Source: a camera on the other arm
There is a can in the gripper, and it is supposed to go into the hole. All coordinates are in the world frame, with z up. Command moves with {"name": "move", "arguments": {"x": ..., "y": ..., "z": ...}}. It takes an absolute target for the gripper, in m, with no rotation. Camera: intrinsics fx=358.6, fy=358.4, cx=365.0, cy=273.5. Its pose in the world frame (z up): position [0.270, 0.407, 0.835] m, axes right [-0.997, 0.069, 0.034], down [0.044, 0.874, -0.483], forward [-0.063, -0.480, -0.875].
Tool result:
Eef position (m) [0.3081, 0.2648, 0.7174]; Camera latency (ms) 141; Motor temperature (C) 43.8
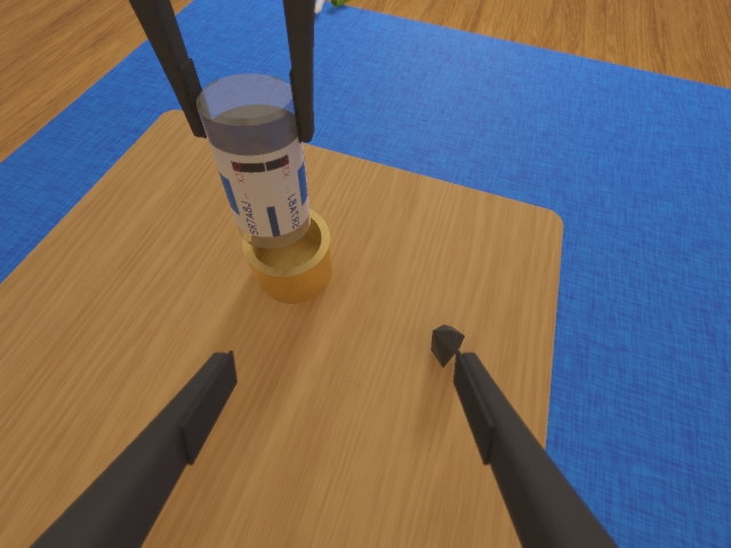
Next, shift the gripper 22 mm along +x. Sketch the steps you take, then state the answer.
Now at [0.3081, 0.2648, 0.7174]
Move by [0.0220, 0.0000, 0.0000]
x: 0.3081 + 0.0220 = 0.3301
y: 0.2648 + 0.0000 = 0.2648
z: 0.7174 + 0.0000 = 0.7174
Answer: {"name": "move", "arguments": {"x": 0.3301, "y": 0.2648, "z": 0.7174}}
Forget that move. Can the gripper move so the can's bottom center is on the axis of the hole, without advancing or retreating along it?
{"name": "move", "arguments": {"x": 0.3036, "y": 0.2654, "z": 0.7174}}
